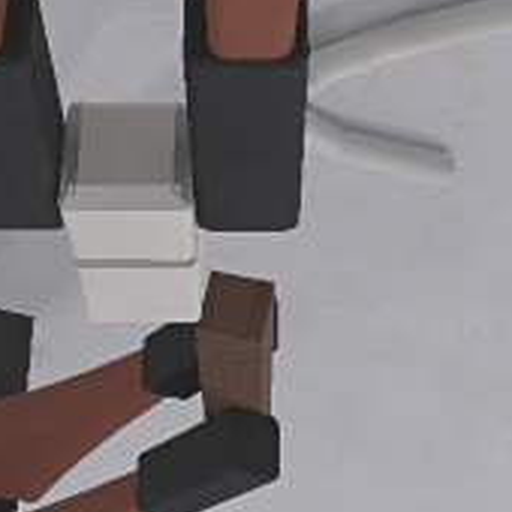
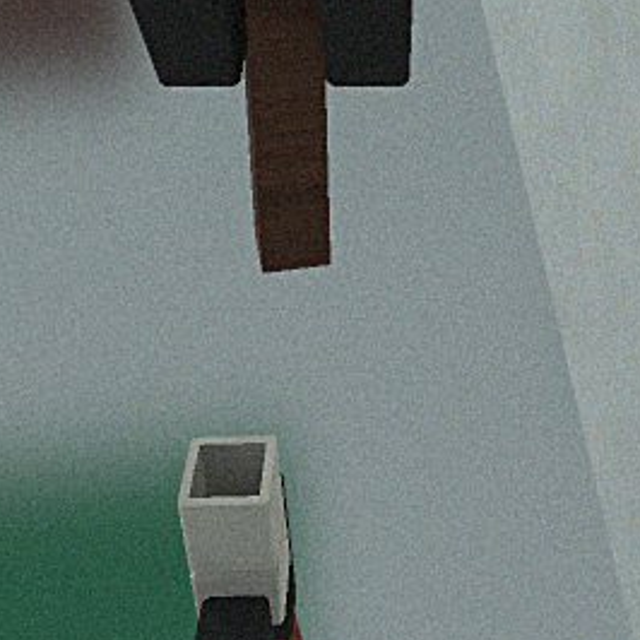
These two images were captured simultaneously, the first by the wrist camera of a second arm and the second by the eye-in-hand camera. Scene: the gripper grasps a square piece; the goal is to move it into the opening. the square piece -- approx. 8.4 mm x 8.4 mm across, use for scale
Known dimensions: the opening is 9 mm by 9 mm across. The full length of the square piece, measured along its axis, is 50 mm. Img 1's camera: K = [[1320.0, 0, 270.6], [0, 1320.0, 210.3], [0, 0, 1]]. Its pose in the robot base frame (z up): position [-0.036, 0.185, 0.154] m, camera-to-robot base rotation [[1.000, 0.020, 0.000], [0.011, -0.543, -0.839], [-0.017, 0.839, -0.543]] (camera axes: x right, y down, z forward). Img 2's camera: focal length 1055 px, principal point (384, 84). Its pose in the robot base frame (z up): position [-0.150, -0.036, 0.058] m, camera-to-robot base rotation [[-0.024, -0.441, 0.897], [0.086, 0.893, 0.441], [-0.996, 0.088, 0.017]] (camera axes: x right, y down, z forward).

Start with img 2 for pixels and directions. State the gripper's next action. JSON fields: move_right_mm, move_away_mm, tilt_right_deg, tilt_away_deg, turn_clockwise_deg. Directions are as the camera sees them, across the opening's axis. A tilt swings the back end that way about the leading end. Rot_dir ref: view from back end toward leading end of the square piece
{"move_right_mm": -11.2, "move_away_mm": -6.9, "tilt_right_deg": -2, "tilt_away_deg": 1, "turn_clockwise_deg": 12}
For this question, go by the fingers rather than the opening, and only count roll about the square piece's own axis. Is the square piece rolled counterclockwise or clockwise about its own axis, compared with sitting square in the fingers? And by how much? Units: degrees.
Counterclockwise, 12°
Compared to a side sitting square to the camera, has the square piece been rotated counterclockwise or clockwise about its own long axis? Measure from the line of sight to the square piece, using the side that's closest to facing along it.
Counterclockwise
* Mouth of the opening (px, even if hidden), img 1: (146, 271)
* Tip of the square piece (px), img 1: (235, 305)
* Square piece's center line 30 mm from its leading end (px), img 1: (238, 389)
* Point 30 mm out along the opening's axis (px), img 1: (163, 384)
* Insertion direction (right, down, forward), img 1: [0.01, -0.50, -0.86]
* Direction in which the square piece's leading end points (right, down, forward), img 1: [0.01, -0.47, -0.88]
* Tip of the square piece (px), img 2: (292, 249)
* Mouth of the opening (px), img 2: (228, 469)
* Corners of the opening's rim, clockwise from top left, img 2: (199, 444), (266, 442), (259, 495), (188, 498)
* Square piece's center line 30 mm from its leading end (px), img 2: (281, 29)
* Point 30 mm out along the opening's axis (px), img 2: (201, 280)
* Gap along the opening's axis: 28 mm
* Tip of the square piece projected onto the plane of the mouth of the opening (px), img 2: (308, 417)
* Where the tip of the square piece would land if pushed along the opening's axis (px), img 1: (232, 191)
